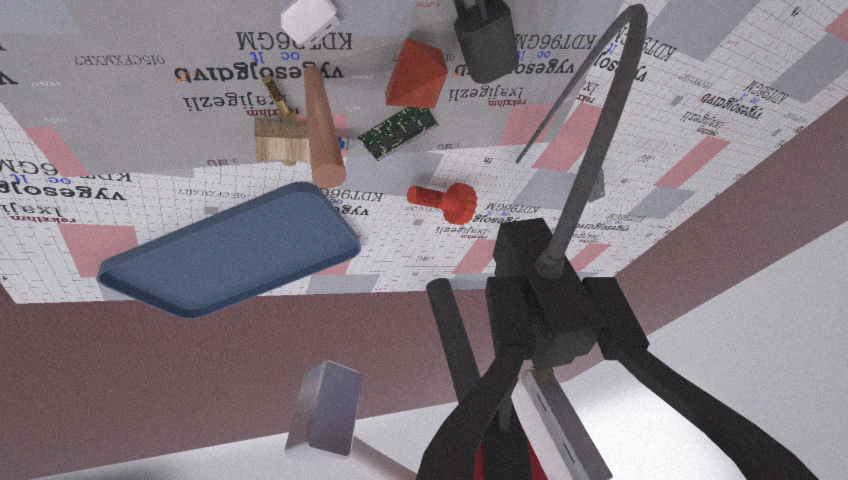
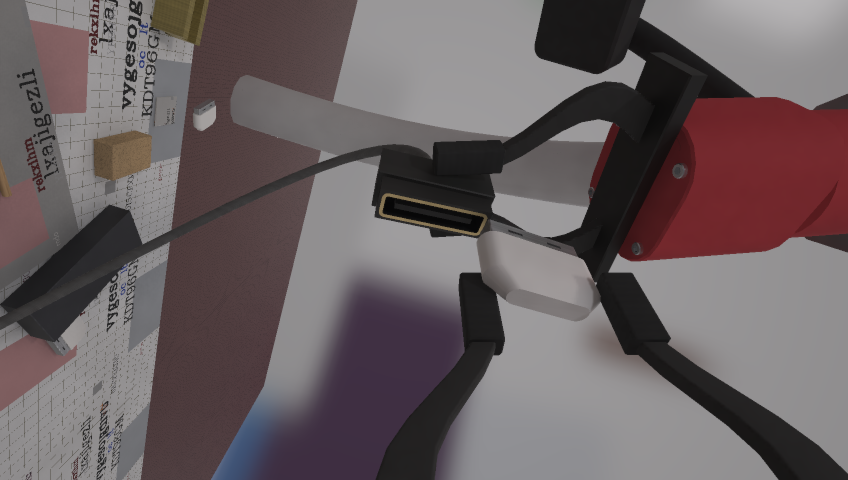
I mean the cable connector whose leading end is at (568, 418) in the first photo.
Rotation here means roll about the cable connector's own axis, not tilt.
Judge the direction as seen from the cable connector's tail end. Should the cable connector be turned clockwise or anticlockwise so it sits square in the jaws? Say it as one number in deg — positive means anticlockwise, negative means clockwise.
21
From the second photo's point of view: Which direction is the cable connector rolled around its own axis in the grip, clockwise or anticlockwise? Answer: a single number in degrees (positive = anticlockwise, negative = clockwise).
-21
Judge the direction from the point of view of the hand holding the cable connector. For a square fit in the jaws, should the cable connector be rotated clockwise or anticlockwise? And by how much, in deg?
21 degrees anticlockwise
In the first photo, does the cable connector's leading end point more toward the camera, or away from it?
toward
